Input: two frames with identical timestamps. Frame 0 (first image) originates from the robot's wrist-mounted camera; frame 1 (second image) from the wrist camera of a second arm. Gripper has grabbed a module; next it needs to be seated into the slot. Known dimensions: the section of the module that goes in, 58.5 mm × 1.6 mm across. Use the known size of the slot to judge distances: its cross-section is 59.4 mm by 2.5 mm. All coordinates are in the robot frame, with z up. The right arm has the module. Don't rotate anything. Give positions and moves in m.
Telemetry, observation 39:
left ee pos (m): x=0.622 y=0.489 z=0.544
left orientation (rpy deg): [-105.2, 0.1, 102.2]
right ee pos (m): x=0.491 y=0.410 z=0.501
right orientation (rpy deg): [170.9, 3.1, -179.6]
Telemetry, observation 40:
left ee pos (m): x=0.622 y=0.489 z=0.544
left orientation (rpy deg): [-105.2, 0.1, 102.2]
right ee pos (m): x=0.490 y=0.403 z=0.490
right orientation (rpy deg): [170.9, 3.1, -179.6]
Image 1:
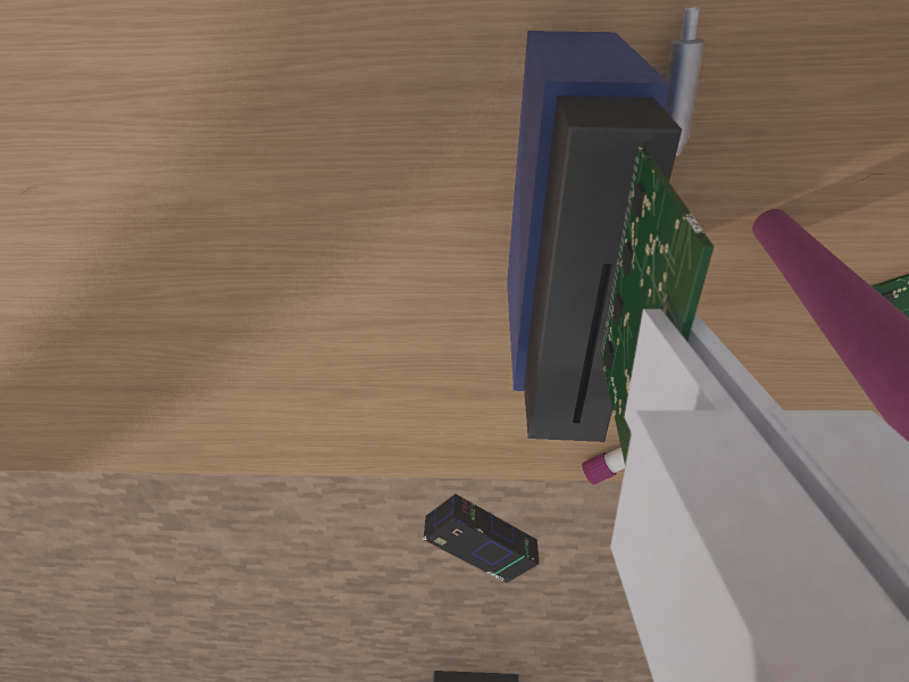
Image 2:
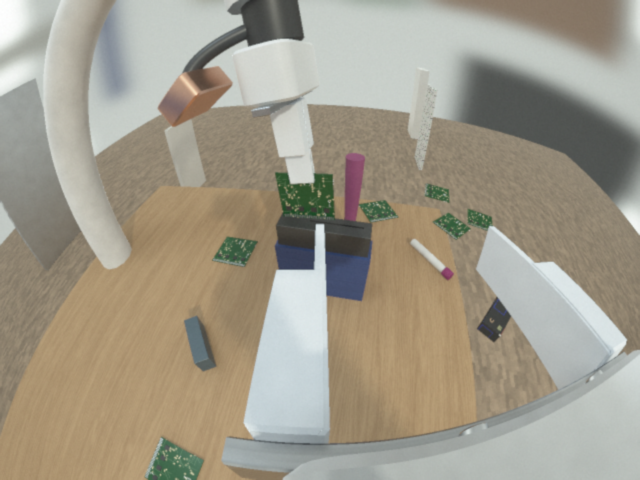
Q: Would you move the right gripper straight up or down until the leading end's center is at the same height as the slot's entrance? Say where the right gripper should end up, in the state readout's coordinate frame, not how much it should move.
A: x=0.490 y=0.403 z=0.488
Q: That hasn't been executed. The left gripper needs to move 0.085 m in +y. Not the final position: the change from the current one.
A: x=0.000 y=0.085 z=0.000
